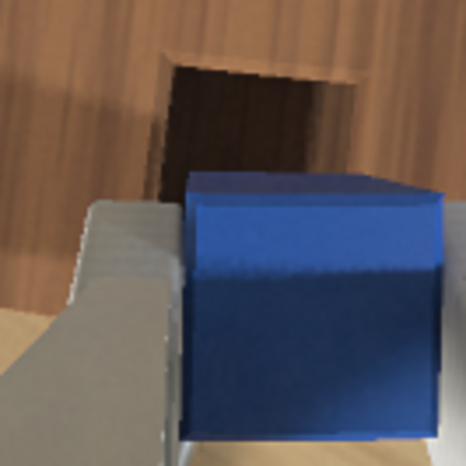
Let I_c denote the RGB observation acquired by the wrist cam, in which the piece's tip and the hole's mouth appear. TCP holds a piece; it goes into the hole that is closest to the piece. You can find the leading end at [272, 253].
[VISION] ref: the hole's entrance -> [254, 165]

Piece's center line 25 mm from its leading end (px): [287, 278]
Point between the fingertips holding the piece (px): [297, 294]
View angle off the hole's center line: 6°
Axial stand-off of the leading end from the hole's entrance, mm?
Can't tell exactly from nearly end-on: roughly 19 to 38 mm. A side view would help.
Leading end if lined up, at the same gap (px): [254, 186]
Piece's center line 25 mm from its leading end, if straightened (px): [275, 296]
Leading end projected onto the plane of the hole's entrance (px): [269, 223]
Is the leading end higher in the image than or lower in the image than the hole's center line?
Lower
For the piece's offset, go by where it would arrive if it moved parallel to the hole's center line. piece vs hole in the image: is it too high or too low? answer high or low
low
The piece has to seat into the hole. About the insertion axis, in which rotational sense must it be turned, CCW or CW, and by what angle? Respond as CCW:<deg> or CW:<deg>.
CW:5
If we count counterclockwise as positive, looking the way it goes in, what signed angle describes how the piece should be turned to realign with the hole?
-5°
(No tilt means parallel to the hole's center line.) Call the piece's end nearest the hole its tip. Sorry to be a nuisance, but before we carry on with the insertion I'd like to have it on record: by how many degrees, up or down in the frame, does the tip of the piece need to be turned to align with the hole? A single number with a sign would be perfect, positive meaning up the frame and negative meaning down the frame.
+4°
